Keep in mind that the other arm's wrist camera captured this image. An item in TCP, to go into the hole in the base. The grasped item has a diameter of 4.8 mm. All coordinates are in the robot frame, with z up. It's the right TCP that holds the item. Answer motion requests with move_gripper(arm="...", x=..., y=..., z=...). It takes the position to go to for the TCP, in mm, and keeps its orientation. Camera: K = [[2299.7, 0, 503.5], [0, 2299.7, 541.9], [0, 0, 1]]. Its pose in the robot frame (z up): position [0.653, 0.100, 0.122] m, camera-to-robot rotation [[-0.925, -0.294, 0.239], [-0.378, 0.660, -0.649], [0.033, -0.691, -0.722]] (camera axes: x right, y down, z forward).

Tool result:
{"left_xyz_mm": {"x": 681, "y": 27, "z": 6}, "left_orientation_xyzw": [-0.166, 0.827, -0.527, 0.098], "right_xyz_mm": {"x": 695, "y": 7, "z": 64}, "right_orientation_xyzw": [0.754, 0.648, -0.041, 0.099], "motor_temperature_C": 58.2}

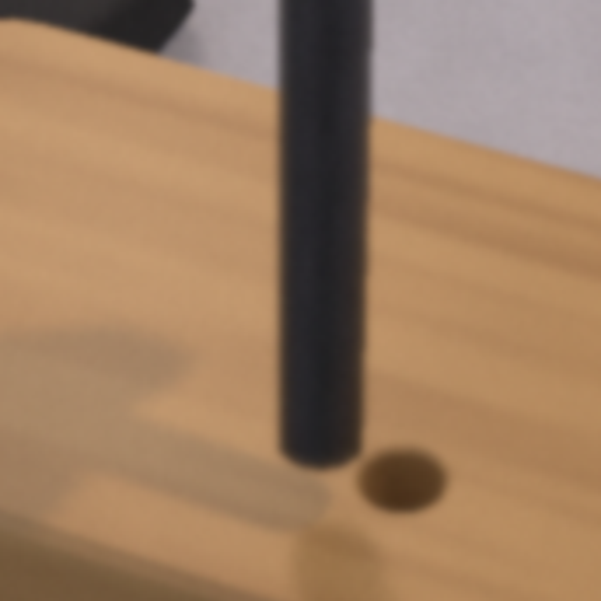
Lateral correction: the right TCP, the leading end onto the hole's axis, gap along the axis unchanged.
move_gripper(arm="right", x=692, y=4, z=64)

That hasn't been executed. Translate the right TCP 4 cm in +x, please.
move_gripper(arm="right", x=735, y=7, z=64)
